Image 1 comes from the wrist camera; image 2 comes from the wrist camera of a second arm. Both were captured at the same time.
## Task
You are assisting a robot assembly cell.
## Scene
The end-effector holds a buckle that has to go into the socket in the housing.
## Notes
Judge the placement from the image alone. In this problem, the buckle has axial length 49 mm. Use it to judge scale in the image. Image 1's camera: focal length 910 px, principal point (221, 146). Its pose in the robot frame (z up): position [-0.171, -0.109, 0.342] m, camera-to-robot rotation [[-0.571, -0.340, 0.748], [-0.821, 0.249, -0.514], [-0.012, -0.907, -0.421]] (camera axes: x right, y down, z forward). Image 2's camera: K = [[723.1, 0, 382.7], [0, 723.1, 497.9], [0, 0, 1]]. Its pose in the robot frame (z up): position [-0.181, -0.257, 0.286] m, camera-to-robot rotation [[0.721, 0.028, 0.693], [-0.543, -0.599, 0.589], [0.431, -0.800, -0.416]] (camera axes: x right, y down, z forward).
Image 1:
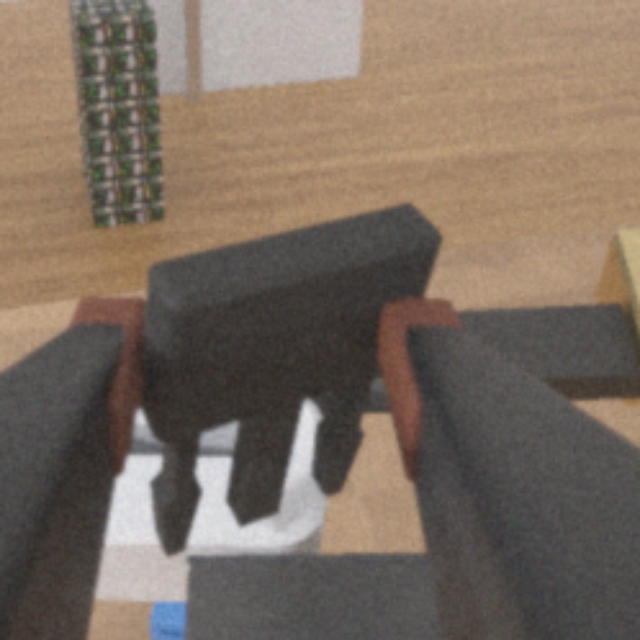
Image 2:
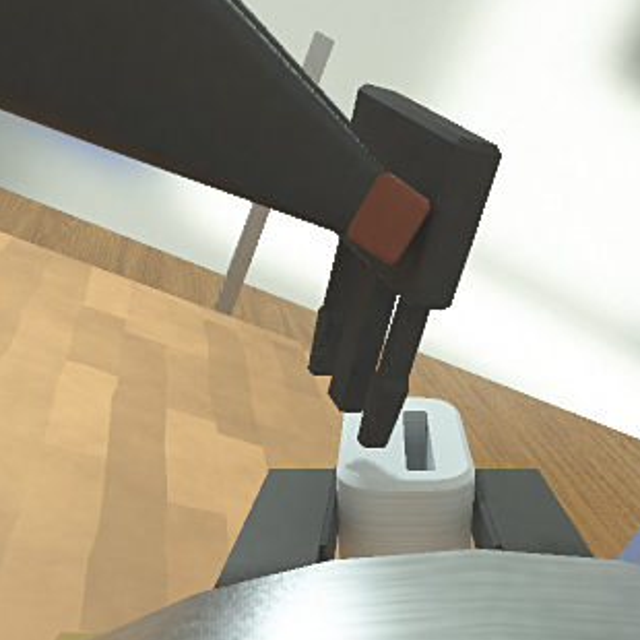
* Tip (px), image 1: (251, 509)
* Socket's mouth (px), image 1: (195, 440)
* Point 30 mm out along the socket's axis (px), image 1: (182, 353)
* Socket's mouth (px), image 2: (417, 438)
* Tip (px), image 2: (344, 405)
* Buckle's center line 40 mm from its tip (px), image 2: (407, 178)
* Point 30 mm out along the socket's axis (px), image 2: (420, 284)
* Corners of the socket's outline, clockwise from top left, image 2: (402, 410), (426, 410), (435, 471), (406, 471)
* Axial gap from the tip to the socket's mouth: 10.2 mm
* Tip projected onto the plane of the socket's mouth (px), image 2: (345, 456)
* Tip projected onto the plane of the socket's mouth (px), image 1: (251, 531)
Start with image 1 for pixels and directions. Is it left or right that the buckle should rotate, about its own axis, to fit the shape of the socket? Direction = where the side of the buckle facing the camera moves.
Left
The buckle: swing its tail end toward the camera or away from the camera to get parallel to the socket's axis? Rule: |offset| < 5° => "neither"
Toward
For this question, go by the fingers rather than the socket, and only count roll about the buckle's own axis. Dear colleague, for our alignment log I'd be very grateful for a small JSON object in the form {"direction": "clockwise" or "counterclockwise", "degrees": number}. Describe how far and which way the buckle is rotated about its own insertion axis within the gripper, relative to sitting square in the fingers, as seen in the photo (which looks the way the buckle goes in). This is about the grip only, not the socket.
{"direction": "counterclockwise", "degrees": 27.2}
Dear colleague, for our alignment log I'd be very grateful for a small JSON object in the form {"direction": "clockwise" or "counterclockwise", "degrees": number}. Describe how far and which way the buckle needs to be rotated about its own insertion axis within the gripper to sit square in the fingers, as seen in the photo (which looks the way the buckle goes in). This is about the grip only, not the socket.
{"direction": "clockwise", "degrees": 27.2}
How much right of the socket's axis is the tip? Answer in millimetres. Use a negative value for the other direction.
7.3
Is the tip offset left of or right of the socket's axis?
Right
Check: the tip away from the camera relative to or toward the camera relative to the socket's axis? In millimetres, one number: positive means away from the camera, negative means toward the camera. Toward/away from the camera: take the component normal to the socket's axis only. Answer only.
-14.9
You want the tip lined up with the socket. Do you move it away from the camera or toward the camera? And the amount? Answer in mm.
Away, 14.9 mm
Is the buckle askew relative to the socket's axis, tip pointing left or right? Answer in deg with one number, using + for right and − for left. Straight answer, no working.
-9.2
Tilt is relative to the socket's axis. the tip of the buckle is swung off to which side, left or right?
left
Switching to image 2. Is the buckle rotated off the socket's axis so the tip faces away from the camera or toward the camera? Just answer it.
Away
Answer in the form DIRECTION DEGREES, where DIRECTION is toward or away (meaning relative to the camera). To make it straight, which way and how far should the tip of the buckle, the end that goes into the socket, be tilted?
toward 7.6
